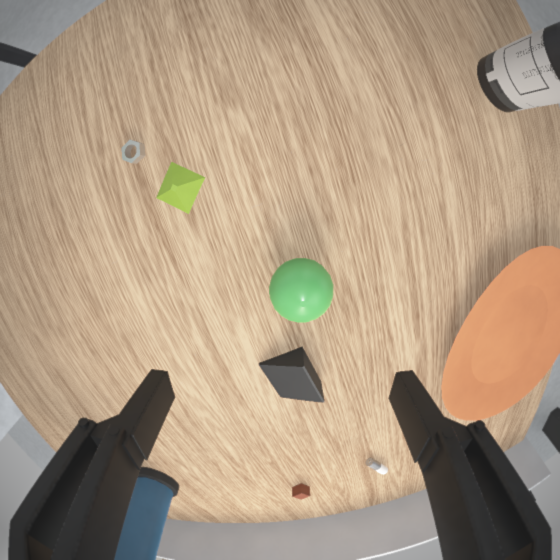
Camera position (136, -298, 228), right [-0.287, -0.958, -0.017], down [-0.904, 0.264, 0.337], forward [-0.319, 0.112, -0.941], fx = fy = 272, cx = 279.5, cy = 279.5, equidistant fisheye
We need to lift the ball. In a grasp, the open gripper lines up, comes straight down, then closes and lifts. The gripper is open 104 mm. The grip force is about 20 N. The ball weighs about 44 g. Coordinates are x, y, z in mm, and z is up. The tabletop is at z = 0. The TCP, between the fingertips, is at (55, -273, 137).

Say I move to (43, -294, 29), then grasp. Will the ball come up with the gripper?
Yes.
